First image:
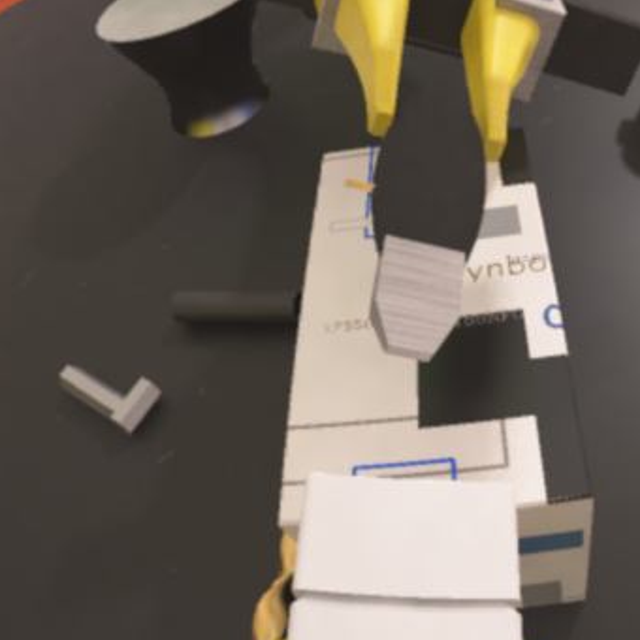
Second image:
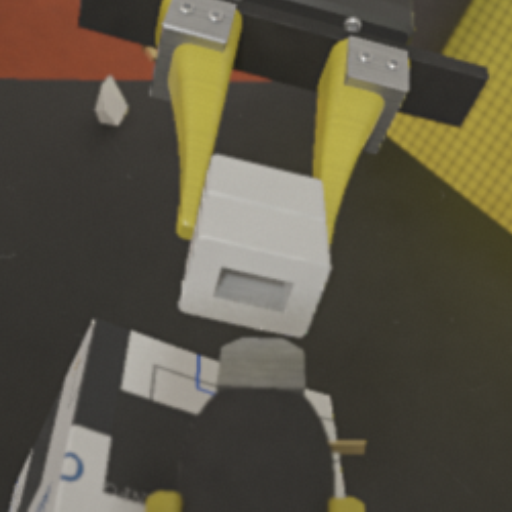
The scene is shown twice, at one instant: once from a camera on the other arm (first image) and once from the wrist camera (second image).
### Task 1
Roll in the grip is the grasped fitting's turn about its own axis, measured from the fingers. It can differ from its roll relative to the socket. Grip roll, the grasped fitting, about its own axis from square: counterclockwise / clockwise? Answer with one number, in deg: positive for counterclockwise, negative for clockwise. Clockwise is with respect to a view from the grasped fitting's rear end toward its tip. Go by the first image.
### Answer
0
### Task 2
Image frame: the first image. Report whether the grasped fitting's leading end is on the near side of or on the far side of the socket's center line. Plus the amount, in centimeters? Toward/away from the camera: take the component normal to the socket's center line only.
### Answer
Near side, 0.5 cm
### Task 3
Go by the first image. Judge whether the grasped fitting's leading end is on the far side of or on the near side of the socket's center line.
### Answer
Near side
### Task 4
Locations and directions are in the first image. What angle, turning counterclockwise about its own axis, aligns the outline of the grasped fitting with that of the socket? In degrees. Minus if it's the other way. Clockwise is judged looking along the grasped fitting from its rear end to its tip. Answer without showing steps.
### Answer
-13
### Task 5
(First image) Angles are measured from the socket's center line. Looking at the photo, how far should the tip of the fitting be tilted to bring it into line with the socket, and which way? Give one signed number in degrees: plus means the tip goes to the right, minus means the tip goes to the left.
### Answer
3°
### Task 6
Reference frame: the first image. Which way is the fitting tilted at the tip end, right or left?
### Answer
Left
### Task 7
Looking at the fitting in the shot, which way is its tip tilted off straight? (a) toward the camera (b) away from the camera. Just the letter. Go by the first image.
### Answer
b
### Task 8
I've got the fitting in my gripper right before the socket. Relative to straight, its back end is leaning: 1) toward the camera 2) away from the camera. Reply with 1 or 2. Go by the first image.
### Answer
1
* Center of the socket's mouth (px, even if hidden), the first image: (409, 507)
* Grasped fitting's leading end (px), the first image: (408, 353)
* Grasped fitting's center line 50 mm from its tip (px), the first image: (441, 107)
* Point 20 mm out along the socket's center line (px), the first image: (415, 386)
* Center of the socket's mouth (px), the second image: (253, 290)
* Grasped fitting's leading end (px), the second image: (263, 346)
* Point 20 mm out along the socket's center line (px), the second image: (249, 359)
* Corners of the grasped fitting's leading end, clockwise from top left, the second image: (243, 337), (283, 339), (283, 355), (243, 354)
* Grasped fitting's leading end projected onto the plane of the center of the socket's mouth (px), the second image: (265, 270)
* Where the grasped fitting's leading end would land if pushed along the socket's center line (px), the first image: (401, 491)
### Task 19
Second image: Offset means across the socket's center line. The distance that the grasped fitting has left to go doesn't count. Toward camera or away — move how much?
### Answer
5 mm away from the camera.
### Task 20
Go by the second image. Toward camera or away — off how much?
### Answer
5 mm toward the camera.
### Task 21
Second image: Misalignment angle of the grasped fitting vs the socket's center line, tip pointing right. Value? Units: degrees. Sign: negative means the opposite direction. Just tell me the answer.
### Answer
1
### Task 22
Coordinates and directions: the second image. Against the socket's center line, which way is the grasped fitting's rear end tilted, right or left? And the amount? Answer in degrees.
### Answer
Left, 1 deg
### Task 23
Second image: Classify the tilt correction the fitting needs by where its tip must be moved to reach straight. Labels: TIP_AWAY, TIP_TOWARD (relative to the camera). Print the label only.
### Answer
TIP_TOWARD
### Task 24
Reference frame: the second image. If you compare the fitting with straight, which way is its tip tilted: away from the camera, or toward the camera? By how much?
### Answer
Away from the camera, 12 degrees
